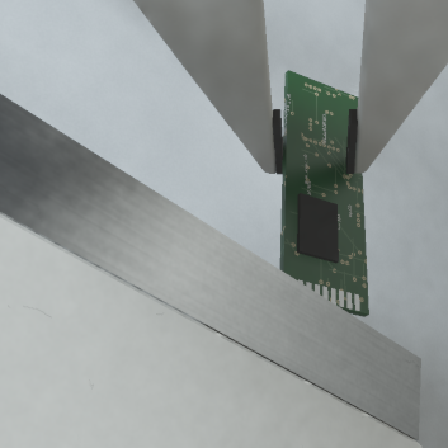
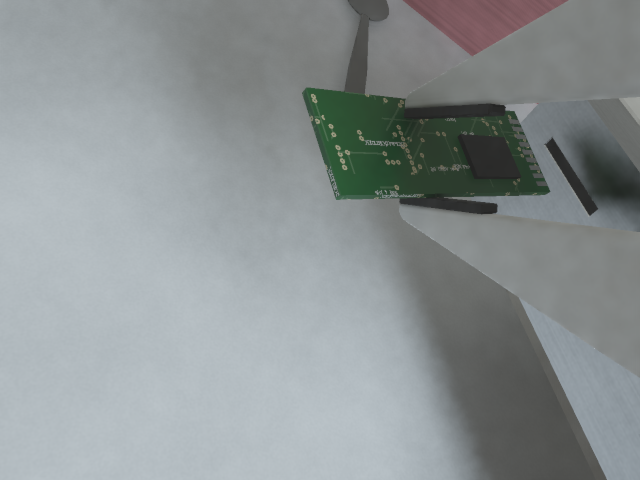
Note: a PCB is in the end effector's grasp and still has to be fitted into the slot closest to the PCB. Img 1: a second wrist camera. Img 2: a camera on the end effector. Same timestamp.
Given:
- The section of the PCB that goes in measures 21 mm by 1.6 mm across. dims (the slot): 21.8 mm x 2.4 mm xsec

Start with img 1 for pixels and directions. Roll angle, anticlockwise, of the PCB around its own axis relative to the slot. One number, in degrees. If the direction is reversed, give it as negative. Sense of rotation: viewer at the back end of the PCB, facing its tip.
-12

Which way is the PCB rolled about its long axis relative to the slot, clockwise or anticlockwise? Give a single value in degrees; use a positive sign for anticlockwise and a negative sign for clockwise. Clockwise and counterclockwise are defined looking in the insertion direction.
-12
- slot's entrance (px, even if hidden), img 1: (301, 330)

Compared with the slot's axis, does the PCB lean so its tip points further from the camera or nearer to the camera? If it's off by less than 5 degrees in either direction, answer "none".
further

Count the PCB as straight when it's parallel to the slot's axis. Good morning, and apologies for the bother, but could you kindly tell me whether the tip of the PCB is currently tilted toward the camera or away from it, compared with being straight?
Away
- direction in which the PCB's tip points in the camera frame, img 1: [0.00, 0.83, -0.56]
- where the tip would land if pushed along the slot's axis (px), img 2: (554, 158)
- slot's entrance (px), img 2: (569, 175)
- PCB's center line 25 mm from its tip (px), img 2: (455, 148)
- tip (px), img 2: (529, 152)
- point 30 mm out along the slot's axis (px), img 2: (471, 153)
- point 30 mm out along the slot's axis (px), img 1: (320, 206)
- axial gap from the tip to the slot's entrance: 8.4 mm
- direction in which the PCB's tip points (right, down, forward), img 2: [0.82, -0.06, 0.58]

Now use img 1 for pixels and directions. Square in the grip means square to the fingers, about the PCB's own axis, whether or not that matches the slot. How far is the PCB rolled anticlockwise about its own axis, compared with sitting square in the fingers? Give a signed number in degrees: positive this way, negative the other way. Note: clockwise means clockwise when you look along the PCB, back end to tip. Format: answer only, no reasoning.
32

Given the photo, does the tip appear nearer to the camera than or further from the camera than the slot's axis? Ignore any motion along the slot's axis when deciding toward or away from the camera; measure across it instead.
further

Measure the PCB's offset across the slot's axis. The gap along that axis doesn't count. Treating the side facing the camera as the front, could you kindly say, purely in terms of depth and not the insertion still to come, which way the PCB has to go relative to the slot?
Toward the front

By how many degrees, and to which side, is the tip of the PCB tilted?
8° to the right

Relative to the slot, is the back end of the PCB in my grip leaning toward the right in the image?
No
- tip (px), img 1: (325, 306)
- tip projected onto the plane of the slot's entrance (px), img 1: (320, 344)
